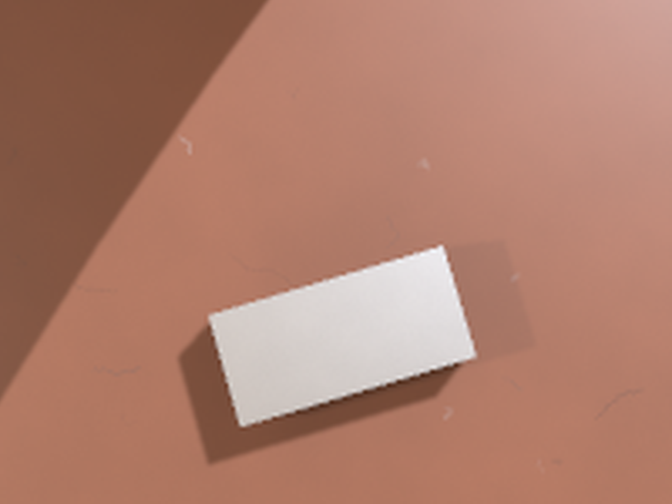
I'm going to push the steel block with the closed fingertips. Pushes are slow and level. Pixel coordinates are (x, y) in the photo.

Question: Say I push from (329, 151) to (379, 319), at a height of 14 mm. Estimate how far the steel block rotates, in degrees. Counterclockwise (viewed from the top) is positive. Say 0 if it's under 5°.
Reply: -23
